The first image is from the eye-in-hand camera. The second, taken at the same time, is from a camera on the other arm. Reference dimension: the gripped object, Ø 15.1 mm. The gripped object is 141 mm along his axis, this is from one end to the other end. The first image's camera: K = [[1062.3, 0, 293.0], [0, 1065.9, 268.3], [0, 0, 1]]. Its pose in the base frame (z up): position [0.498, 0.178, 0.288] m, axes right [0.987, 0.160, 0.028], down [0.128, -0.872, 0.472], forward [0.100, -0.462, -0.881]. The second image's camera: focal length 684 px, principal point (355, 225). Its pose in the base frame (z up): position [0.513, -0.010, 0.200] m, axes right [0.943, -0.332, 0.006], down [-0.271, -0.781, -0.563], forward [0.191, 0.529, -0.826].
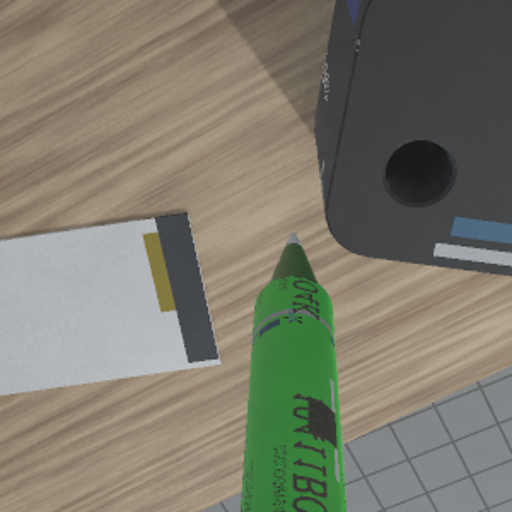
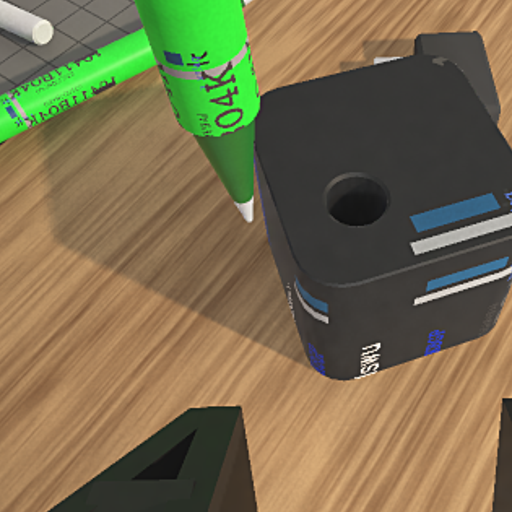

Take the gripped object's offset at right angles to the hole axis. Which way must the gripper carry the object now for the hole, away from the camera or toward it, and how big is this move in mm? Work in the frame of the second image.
Away from the camera, 17.1 mm.
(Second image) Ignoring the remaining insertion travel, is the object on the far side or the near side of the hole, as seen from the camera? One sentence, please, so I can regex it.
It is on the near side.
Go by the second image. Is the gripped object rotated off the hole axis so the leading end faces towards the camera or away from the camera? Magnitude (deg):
Towards, 1°
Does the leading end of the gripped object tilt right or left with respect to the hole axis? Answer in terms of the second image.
Right
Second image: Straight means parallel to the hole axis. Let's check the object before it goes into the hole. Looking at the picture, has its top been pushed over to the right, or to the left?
Left
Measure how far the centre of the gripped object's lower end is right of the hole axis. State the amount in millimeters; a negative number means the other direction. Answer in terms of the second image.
-25.5
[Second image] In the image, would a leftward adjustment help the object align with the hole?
No
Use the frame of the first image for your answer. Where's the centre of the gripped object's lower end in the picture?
(293, 235)
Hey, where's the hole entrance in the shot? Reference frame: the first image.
(419, 173)
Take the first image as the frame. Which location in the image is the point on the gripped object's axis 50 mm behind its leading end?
(293, 353)
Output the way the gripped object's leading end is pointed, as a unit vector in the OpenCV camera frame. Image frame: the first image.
[0.00, -0.44, 0.90]
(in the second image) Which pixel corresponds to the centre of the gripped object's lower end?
(249, 219)
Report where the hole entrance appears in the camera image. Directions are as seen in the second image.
(356, 198)
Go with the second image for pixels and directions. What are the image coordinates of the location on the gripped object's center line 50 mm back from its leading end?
(197, 33)
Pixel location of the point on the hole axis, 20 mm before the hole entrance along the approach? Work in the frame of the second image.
(357, 147)
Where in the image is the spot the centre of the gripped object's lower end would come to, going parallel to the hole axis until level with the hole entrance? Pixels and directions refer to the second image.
(259, 265)
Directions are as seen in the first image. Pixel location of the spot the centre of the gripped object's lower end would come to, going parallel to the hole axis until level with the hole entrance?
(291, 199)
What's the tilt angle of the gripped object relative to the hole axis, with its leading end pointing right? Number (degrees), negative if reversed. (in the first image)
+1
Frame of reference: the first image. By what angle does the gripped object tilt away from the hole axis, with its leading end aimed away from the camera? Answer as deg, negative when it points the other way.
+2
